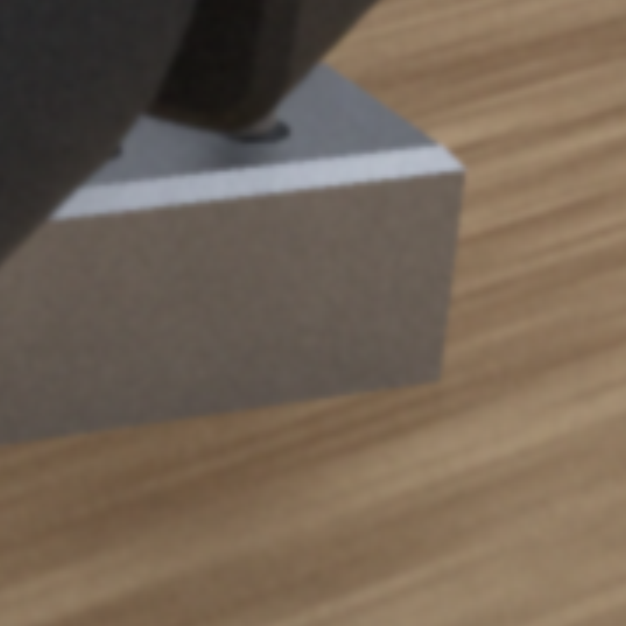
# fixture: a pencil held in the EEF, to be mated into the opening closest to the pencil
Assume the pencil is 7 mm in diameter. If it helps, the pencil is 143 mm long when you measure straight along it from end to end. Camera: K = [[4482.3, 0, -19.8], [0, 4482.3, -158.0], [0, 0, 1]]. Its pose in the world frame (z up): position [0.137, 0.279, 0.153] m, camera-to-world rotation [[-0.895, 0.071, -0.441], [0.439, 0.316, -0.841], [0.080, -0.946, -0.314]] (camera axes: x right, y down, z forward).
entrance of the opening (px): (249, 128)
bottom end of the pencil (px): (239, 127)
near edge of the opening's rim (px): (247, 143)
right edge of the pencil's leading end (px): (264, 130)
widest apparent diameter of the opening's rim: 83 px
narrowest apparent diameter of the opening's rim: 30 px
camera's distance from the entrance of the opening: 45.8 cm
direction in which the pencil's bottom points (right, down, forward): [-0.12, 0.94, 0.32]
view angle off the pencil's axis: 68°
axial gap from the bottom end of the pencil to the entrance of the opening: 1.3 mm
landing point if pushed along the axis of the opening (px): (238, 138)
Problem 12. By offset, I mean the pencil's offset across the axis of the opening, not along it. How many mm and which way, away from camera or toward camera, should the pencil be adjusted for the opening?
3.2 mm away from the camera.
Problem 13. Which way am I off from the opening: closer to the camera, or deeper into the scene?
Closer to the camera.
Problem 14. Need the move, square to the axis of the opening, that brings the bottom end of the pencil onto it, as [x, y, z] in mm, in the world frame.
[-2.5, -2.2, 0.0]
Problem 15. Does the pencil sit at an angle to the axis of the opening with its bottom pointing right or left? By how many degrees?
left, 2°
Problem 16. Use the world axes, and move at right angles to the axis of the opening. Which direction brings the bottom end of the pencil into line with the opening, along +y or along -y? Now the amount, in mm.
-y, 2.2 mm
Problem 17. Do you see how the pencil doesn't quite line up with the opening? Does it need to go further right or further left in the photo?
It needs to go further right.
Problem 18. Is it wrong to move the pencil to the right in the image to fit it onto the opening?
No
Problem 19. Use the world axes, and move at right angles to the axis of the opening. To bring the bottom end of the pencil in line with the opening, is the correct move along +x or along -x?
-x
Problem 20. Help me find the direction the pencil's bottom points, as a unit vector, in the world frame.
[0.03, -0.03, -1.00]
